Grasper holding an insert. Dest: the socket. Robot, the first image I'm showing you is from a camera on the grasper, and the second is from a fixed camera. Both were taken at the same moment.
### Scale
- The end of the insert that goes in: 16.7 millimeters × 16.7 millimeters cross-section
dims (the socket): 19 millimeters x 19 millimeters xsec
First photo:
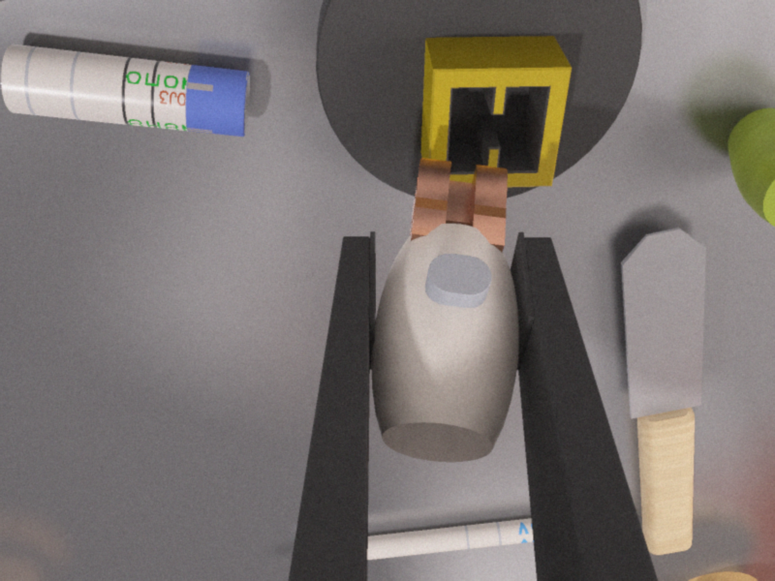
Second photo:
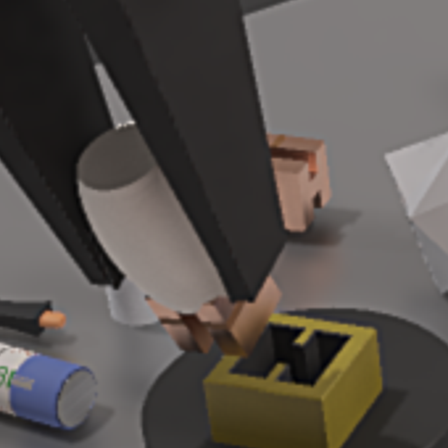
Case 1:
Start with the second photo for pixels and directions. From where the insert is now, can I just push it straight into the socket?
Not yet. Tilt the insert's tail end 18 degrees right and 12 degrees to the far side, pivoting on its leading end. Twist it 4 degrees counterclockwise, as seen from its tail end. Shift the insert 10.9 mm right and 1.5 mm to the far side. Then guide it straight in.

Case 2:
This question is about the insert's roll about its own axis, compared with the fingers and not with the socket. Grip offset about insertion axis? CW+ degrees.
+3°
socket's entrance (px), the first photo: (496, 132)
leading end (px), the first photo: (458, 189)
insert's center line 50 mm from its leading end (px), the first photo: (438, 424)
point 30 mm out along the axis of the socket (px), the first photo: (523, 214)
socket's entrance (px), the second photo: (290, 353)
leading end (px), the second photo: (232, 324)
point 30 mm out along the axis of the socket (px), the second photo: (274, 235)
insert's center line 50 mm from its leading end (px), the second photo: (128, 168)
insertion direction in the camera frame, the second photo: [-0.01, 0.86, 0.51]
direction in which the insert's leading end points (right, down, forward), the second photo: [0.22, 0.66, 0.72]
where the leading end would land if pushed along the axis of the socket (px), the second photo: (239, 365)
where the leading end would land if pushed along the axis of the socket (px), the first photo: (452, 162)

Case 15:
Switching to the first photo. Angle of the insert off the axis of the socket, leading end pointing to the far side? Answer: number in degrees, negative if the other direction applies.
-16

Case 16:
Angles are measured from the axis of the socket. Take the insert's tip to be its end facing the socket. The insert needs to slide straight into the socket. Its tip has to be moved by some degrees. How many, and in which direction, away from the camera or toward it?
16 degrees, away from the camera.
